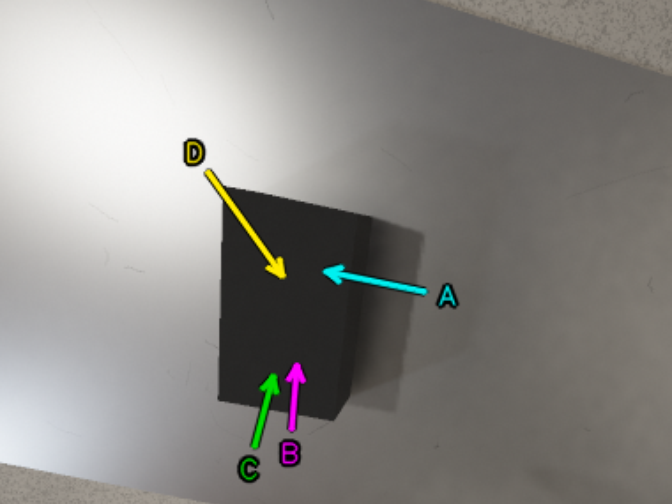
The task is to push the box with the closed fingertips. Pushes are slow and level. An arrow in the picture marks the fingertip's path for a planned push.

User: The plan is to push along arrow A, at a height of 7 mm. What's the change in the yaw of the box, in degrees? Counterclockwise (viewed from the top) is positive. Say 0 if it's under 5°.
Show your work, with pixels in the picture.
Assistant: The push goes from (424, 291) to (326, 271).
In the picture, it goes mostly left.
The center of mass is at (296, 307). Projected to the push's height, it's at (302, 304).
The push's line passes above the center of mass.
Pushing left, above the center of mass, turns it counterclockwise.
Answer: 23
